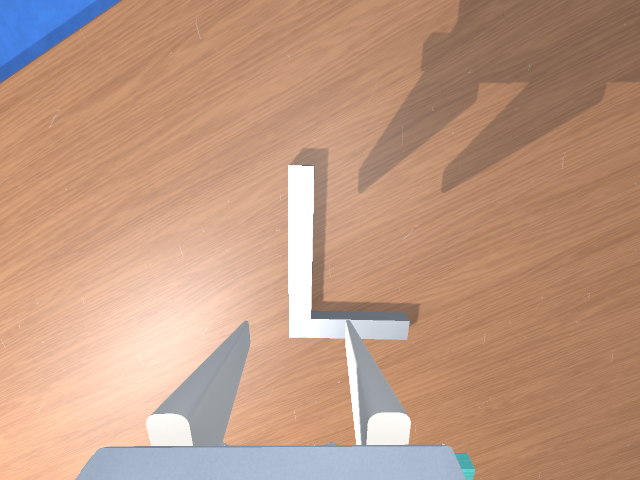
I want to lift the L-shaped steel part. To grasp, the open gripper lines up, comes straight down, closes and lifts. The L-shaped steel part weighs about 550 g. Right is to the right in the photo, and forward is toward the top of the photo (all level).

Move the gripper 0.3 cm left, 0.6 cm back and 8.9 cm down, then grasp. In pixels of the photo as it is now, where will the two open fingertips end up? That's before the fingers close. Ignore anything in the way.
[269, 279] and [333, 279]

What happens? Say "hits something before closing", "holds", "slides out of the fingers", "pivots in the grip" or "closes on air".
holds

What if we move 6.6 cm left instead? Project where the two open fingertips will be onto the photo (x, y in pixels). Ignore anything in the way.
[140, 332] and [236, 332]

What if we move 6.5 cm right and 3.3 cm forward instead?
[359, 282] and [461, 281]

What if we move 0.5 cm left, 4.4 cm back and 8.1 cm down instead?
[268, 320] and [331, 320]

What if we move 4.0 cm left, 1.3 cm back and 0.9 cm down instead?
[192, 341] and [282, 340]
